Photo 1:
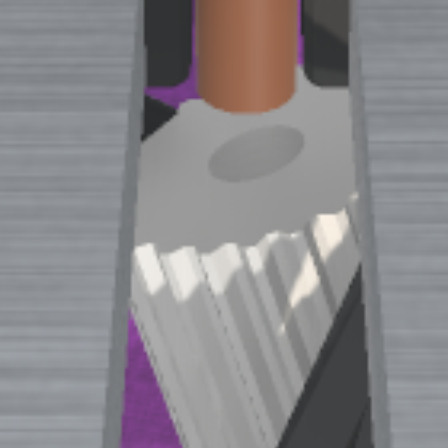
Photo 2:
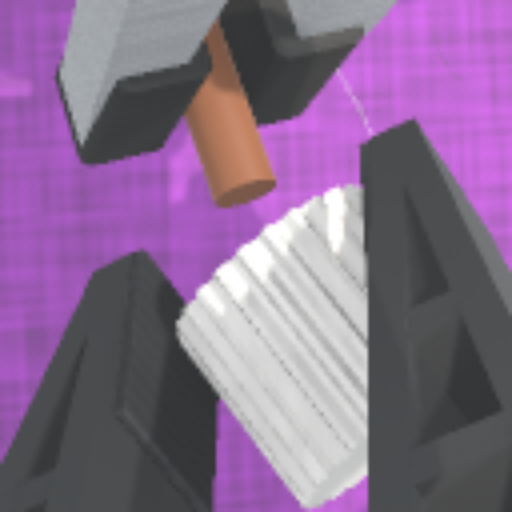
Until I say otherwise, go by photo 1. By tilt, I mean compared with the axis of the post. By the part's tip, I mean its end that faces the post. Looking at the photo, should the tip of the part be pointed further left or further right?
It should be pointed further right.

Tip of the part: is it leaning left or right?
Left.

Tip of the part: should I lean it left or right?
Right.

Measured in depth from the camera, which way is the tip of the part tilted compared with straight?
Away from the camera

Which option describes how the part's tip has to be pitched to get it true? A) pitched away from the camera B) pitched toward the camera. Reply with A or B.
B

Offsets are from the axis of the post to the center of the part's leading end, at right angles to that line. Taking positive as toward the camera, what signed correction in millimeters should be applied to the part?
+2 mm

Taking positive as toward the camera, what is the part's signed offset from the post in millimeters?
-2 mm

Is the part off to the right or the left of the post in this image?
The right
